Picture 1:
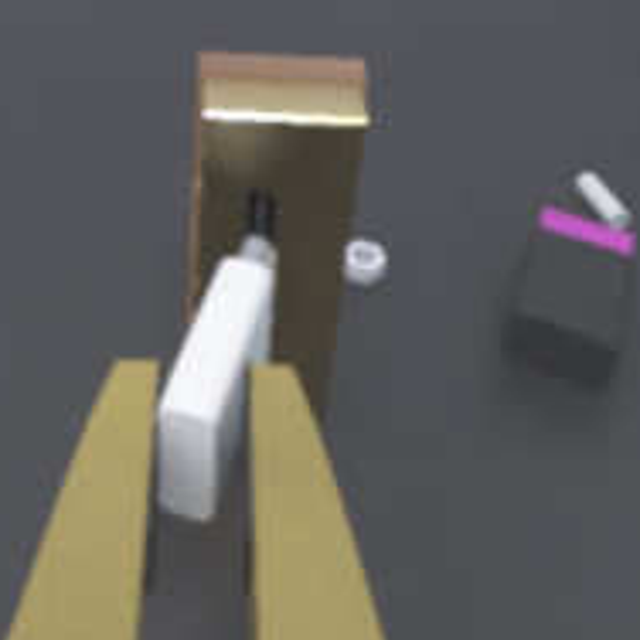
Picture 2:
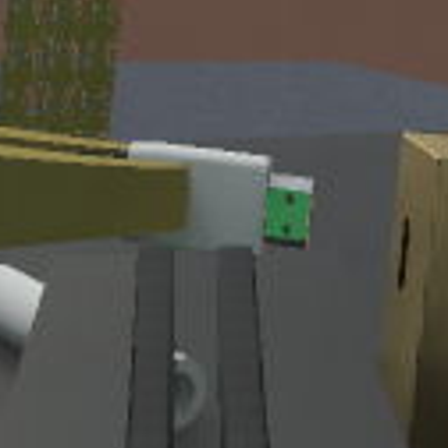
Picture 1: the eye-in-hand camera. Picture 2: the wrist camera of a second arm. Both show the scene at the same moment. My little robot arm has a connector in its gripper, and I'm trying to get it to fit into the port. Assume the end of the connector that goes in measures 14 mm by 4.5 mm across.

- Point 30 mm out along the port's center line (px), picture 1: (266, 351)

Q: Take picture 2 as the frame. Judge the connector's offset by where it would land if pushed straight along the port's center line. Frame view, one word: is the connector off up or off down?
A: up

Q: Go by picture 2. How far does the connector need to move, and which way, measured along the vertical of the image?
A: 6.6 mm toward the bottom

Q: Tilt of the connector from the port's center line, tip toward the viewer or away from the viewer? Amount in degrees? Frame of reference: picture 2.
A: 16° toward
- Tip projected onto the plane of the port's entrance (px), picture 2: (406, 221)
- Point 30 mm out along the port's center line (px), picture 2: (257, 244)
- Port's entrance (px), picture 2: (404, 254)

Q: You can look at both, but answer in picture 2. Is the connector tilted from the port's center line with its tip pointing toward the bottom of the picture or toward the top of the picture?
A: Down
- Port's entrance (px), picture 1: (260, 223)
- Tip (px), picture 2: (310, 214)
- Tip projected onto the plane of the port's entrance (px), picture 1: (257, 194)
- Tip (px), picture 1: (260, 272)
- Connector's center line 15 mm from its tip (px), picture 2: (236, 204)

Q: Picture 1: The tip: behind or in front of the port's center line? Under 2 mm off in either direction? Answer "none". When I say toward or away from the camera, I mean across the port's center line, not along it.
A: In front

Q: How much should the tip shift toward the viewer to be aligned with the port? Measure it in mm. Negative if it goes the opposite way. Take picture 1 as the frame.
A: -6.6
